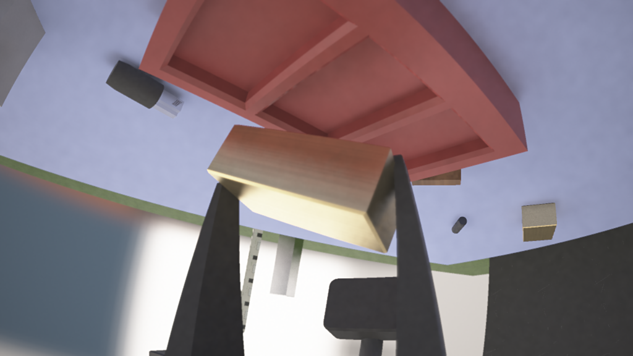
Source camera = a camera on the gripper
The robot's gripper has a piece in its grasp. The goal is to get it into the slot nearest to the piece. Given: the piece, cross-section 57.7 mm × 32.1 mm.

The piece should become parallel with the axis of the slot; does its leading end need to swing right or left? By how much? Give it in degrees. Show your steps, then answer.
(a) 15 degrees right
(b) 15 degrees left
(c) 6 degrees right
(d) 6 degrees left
Leading end at (319, 160)
20 mm back along its center line: (294, 211)
If it were straight, that would be at (310, 216)
The difference has a component of 16.6 px left
At about 3.11 px/mm, that's 16.6 / 3.11 = 5.3 mm
Its tail end leans asin(5.3 / 20) = 15° that way, so its leading end points right
Final answer: b
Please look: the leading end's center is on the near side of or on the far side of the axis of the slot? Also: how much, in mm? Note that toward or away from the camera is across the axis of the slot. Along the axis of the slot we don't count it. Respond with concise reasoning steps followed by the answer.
Leading end at (319, 160), slot at (342, 106)
Gap along the axis ≈ 22.9 mm
Pushed straight in, it lands at (328, 105)
Its miss has a component of 0.8 px to the far side
Scale that way ≈ 1.51 px/mm
Offset = 0.8 / 1.51 = 0.5 mm
Final answer: 0.5 mm to the far side
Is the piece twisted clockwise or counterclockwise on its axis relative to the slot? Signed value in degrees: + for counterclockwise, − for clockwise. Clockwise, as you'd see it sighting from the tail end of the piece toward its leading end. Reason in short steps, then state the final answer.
Across its leading end, its midline runs from (257, 148) to (397, 176)
Matched to the slot, that would run from (279, 168) to (379, 149)
So it's rolled about 28° clockwise
Final answer: -28
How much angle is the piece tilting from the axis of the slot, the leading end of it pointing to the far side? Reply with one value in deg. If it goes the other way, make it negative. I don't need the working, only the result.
0
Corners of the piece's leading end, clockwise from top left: (237, 124), (389, 147), (404, 198), (275, 169)
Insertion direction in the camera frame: [0.14, -0.92, 0.37]
